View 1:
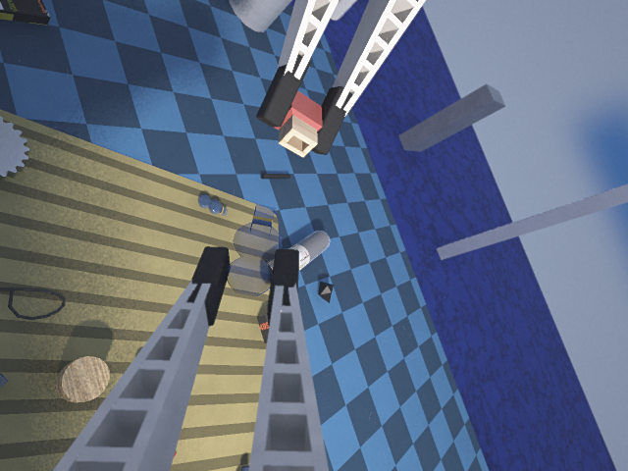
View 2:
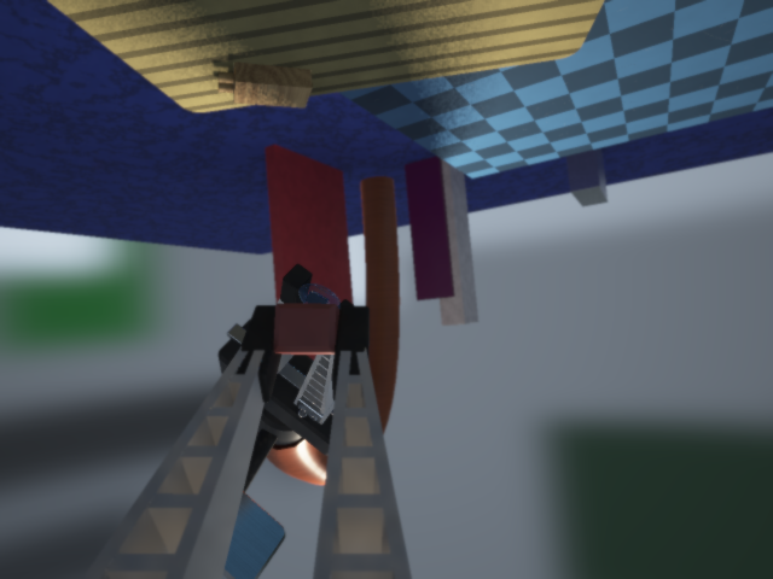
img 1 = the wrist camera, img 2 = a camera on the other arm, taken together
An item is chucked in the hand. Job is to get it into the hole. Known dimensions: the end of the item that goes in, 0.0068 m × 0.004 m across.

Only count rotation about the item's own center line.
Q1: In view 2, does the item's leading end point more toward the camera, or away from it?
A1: toward
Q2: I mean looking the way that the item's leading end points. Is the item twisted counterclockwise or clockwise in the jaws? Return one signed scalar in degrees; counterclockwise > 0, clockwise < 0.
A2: -7
